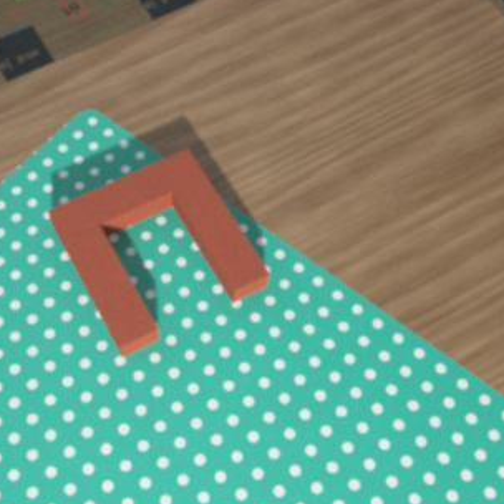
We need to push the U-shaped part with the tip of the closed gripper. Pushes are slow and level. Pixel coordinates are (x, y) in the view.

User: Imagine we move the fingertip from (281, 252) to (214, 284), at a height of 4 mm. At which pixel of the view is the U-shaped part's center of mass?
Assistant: (150, 238)

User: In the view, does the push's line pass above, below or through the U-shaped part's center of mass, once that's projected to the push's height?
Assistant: Below it

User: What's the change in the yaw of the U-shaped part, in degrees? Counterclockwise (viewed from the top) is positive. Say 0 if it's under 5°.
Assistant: -18
